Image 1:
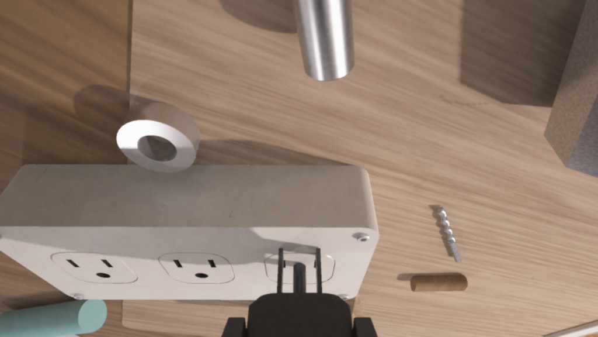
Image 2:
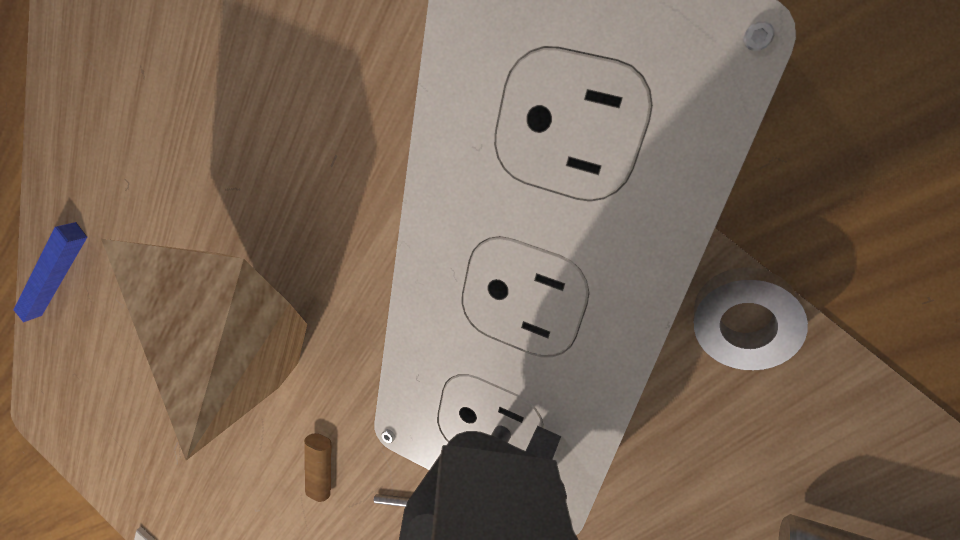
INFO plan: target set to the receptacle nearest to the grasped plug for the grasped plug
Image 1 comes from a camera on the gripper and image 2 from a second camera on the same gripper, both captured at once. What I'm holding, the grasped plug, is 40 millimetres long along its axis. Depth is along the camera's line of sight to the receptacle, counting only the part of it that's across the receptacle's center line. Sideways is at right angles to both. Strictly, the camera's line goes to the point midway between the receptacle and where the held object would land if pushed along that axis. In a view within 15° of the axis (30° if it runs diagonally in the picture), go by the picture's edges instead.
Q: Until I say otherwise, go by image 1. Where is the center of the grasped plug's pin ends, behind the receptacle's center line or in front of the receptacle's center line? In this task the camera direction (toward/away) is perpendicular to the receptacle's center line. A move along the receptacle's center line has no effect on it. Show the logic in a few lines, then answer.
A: Image 1: tip at [299, 258], receptacle at [299, 269]
Image 2: tip at [524, 441], receptacle at [487, 424]
Let g be the gap along the axis, d the offset away from image 1's camera, and s the offset to the right in image 1
s ≈ -0.1 mm
In image 1 it looks -4.0 mm out along the axis: 0.92 g + 0.4 d = -4.0
In image 2 it looks 10.1 mm across the axis (right is positive): -0.98 d + 0.22 s = 10.1
Solving: g = 0.1 mm, d = -10.3 mm
=> in front

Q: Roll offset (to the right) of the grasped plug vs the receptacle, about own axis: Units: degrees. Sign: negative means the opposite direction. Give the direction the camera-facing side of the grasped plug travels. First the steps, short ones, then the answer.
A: Across its tip, its midline runs from [279, 258] to [319, 258]
Matched to the receptacle, that would run from [279, 258] to [319, 258]
So it's rolled about 0°
=> 0
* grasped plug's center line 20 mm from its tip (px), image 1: [299, 316]
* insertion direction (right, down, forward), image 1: [0.00, -0.76, 0.65]
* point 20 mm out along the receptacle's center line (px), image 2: [454, 478]
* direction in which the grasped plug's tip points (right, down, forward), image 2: [0.39, -0.34, 0.86]
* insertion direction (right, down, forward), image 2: [0.39, -0.34, 0.86]
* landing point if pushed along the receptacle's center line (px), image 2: [524, 441]
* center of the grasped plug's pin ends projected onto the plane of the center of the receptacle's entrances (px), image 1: [299, 257]
